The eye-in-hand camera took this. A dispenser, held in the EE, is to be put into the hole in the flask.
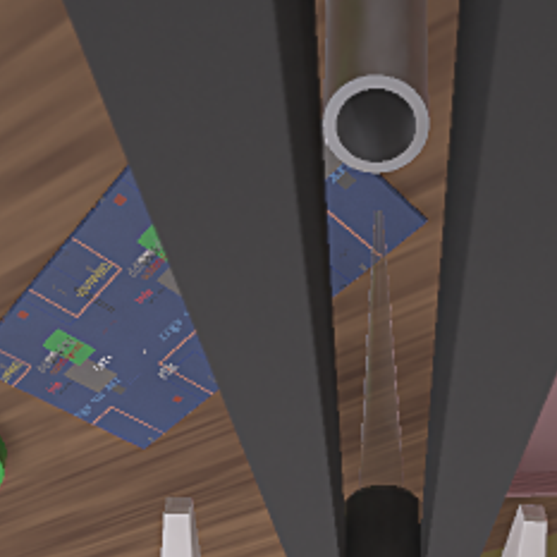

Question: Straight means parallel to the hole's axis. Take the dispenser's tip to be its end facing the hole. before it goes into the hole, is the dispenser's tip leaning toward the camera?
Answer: yes
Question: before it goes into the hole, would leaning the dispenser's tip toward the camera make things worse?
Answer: yes
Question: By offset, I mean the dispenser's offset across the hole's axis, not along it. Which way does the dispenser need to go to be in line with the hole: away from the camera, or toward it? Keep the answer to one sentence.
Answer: It needs to go toward the camera.
